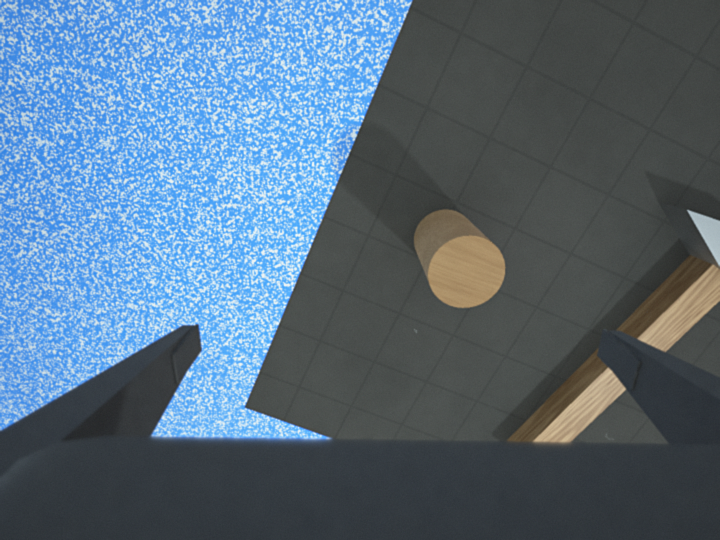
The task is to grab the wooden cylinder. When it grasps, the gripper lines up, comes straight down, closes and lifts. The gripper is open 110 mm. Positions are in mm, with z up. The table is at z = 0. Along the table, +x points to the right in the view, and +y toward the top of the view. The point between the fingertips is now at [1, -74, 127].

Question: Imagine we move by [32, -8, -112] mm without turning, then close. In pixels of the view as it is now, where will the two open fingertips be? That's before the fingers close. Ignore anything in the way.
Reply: [339, 249] and [545, 251]

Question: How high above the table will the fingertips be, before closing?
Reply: 16 mm

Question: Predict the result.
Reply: It's held firmly, and lifts cleanly.

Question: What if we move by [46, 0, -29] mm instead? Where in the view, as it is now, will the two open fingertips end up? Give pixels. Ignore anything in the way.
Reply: [365, 296] and [688, 300]

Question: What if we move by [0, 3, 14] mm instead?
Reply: [178, 353] and [632, 359]
